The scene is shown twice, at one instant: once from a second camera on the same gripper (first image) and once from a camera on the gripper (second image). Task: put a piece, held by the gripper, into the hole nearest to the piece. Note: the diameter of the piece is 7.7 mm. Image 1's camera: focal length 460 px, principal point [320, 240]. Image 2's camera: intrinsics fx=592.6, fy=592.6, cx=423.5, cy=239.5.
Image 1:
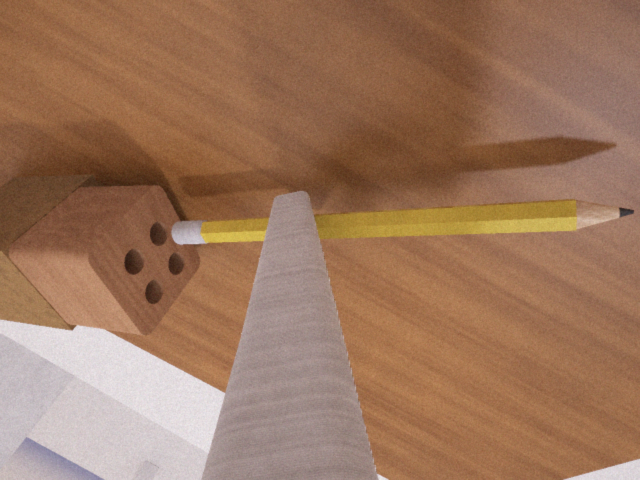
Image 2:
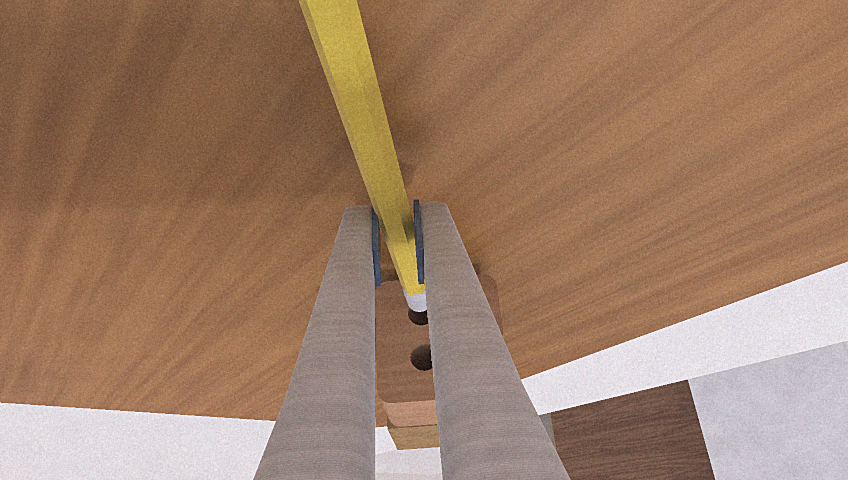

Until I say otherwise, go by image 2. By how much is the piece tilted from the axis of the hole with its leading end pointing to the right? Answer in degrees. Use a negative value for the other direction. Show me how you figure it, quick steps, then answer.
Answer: Leading end at [420, 300]
50 mm back along its center line: [394, 215]
If it were straight, that would be at [410, 214]
The difference has a component of 16.7 px to the left
At about 4.55 px/mm, that's 16.7 / 4.55 = 3.7 mm
Its rear end leans asin(3.7 / 50) = 4° that way, so its leading end points to the right
Answer: 4
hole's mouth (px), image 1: [158, 233]
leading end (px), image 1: [177, 232]
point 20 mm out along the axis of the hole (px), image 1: [206, 235]
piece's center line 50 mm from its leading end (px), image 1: [310, 226]
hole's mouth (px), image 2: [421, 312]
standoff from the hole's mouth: 7.6 mm
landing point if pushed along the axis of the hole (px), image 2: [421, 310]
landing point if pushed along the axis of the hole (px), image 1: [160, 232]
